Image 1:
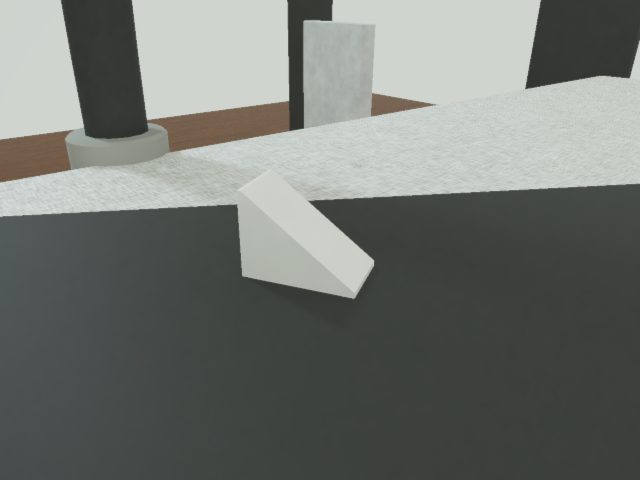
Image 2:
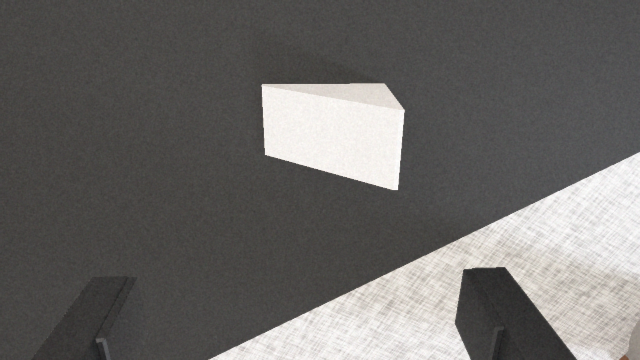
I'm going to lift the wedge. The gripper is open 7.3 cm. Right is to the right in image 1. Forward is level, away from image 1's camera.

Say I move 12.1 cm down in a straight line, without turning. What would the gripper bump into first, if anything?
The wedge
